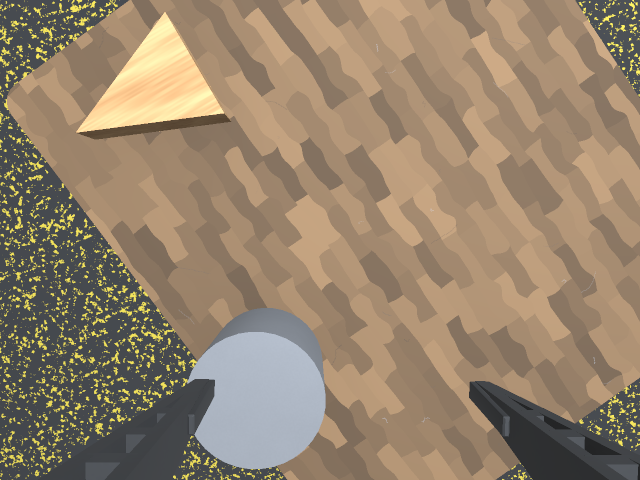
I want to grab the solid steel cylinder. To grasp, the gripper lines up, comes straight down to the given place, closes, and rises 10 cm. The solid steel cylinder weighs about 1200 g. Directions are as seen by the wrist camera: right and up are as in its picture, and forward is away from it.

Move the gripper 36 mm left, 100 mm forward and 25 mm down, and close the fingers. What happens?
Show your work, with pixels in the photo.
Open fingertips: (187, 373) and (332, 374)
Their height above the table: 27 mm
Way in: clear.
The fingers overlap it by 25 mm from their tips.
Width at the pads: 61 mm
Once gripped, the pads press on it head-on.
Weight: about 1200 g
Center of mass: (261, 380), 4 mm horizontally from the middle of where it's gripped
The pads can hold that.
Answer: It's held firmly, and lifts cleanly.

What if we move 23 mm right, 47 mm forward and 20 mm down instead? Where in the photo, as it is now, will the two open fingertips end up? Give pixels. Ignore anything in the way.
(302, 401) and (489, 402)

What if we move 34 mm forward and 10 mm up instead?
(236, 328) and (438, 331)
